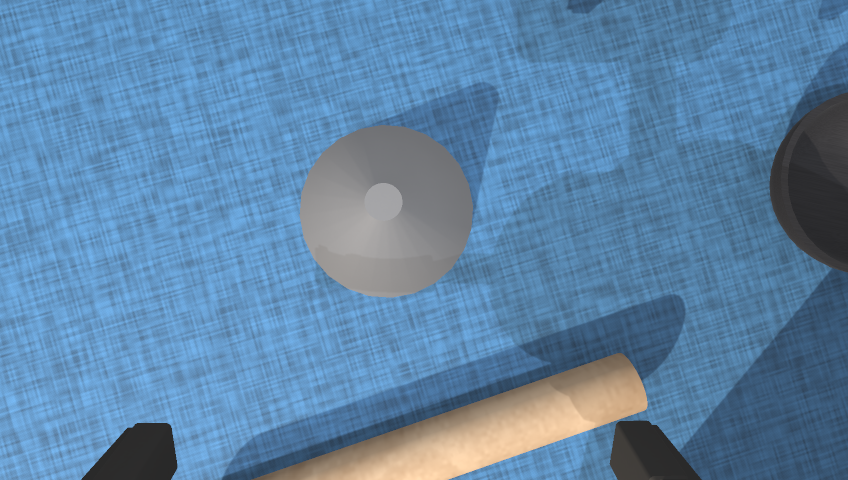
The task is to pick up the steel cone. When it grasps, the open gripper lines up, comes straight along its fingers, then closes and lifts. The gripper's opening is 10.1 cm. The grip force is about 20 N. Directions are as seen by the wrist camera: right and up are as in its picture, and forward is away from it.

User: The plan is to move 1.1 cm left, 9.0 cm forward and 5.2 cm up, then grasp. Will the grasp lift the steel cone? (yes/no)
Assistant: no

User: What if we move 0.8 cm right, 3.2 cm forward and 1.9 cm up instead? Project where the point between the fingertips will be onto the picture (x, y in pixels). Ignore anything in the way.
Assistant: [431, 336]

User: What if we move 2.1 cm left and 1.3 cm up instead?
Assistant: [305, 387]

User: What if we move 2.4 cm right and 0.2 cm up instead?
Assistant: [500, 433]

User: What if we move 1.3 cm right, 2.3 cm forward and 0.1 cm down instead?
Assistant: [450, 416]
